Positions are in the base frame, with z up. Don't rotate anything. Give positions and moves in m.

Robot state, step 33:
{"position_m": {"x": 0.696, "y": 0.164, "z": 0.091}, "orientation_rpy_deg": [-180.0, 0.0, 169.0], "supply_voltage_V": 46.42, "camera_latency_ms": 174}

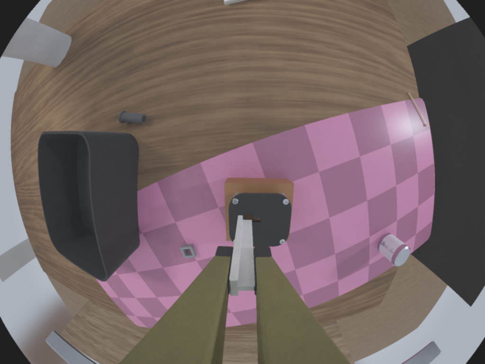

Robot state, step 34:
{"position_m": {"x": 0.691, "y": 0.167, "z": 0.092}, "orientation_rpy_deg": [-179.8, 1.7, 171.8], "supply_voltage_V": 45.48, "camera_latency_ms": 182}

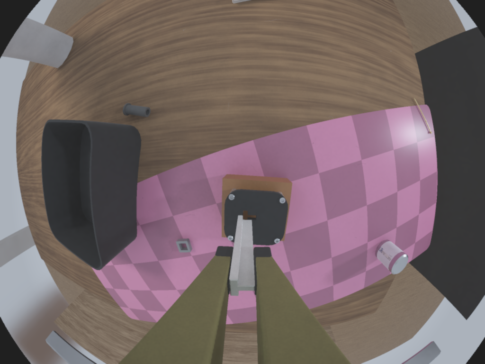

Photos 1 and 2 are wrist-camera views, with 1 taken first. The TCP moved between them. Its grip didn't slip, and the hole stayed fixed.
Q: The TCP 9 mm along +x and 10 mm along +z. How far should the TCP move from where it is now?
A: {"x": 0.009, "y": 0.000, "z": 0.010}
